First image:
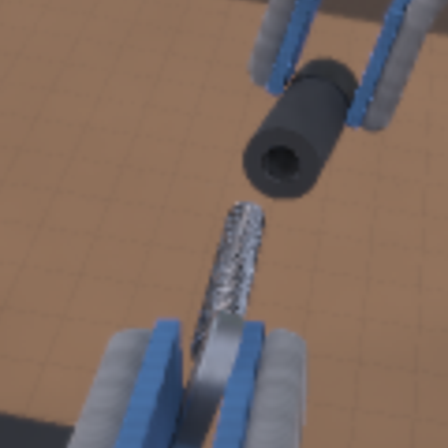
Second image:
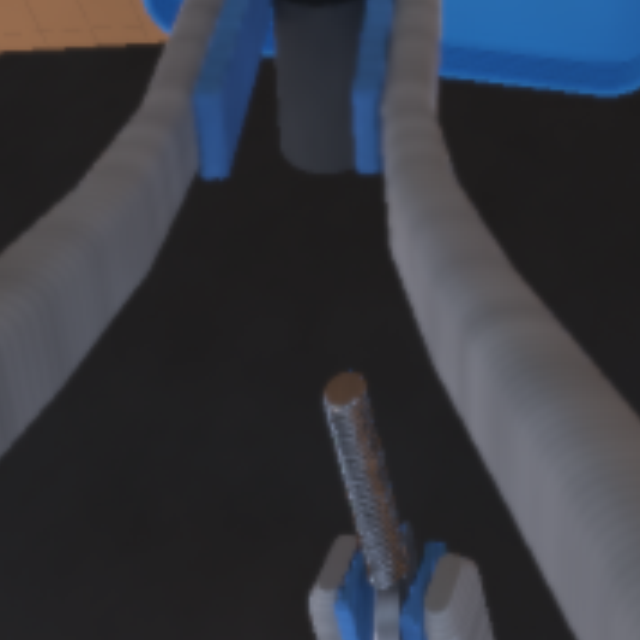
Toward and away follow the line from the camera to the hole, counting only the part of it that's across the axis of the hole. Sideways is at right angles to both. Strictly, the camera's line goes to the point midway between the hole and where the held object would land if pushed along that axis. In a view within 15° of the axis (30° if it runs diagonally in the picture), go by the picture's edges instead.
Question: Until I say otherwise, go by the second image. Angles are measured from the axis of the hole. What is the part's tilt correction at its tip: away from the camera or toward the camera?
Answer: The tip needs 2.3° toward the camera.

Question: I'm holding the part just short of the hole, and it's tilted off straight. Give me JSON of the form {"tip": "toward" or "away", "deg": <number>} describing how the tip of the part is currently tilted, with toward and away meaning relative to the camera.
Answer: {"tip": "away", "deg": 2.3}

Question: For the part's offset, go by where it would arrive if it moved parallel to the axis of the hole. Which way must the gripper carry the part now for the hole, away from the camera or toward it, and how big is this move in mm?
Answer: Away from the camera, 5.6 mm.

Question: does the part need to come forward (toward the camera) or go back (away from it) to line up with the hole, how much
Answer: back, 5.6 mm

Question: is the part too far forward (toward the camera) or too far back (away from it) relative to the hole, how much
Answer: too far forward, 5.6 mm

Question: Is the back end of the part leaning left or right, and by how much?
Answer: Right, 9.0°

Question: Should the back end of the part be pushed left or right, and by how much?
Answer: Left, 9.0°
